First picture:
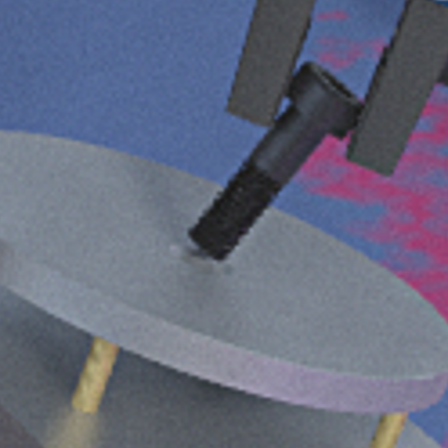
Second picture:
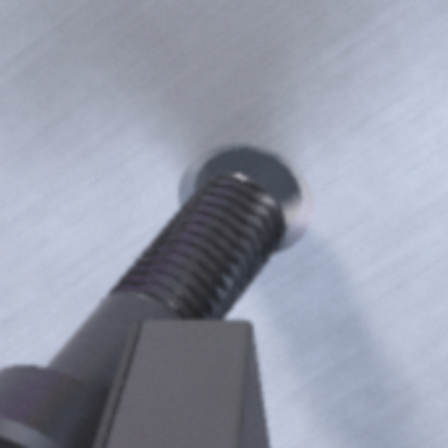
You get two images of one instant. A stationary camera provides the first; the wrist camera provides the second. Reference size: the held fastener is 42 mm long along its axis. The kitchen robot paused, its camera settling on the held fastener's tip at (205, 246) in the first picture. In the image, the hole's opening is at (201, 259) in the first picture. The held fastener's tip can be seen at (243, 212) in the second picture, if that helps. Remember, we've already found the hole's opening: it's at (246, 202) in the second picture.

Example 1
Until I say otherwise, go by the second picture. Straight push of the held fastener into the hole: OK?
Not yet. Swing the held fastener's back end 17° to the right and 6° toward the viewer, pivoting on its tip. Move the held fastener 0.8 mm away from the viewer. Then guide it straight in.
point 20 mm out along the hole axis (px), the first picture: (235, 168)
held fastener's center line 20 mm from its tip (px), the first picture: (267, 170)
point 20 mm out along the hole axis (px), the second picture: (216, 322)
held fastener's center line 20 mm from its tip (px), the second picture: (146, 332)
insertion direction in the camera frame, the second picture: [-0.01, -0.61, 0.79]
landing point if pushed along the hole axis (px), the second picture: (247, 195)
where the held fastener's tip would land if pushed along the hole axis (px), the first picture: (200, 260)
